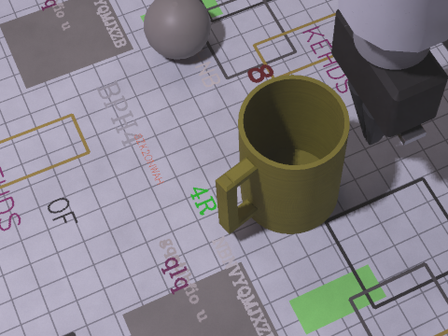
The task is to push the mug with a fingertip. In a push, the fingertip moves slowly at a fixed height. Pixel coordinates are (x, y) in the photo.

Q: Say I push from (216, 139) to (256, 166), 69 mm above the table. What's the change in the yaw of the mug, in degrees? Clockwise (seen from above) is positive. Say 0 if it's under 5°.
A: -29
